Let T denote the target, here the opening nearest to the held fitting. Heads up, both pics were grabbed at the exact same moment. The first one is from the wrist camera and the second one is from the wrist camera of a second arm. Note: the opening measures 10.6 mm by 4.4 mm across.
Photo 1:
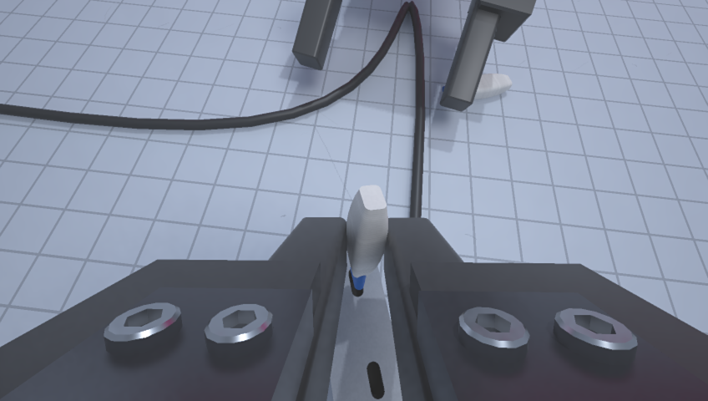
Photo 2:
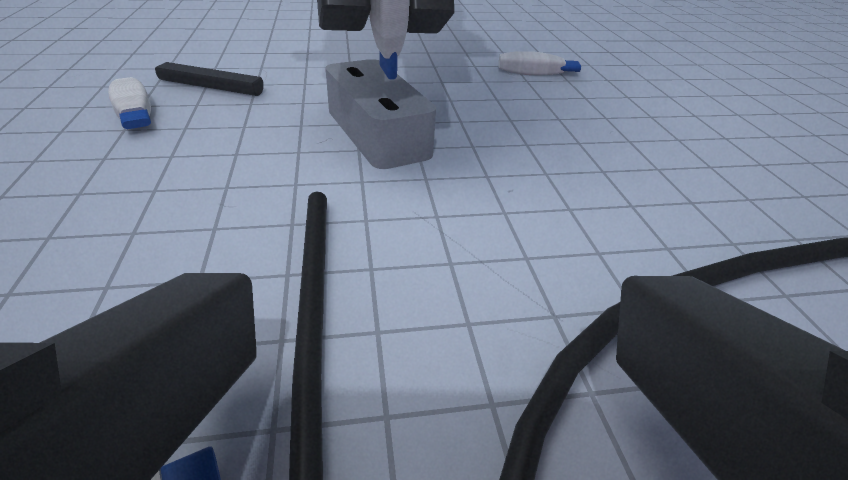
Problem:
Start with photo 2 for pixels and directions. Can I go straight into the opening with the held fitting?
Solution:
Not yet. Swing the held fitting's top 18° further from the camera, pivoting on its tip. Then slide it straight in.

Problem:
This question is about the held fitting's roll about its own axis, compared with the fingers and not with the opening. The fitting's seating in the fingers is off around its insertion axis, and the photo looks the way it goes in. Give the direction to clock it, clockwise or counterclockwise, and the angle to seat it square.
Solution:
clockwise, 14°

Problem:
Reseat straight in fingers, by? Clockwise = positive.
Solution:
+14°
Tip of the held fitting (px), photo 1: (356, 277)
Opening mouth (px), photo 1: (355, 281)
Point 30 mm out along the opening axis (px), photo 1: (358, 264)
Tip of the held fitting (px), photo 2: (388, 71)
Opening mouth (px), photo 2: (388, 103)
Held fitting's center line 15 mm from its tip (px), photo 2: (388, 28)
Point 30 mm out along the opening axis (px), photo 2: (388, 7)
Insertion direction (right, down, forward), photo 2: [-0.05, 0.78, 0.63]
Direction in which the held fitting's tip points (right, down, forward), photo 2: [-0.06, 0.54, 0.84]
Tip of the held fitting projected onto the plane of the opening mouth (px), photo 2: (388, 103)
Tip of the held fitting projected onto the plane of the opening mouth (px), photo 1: (355, 282)
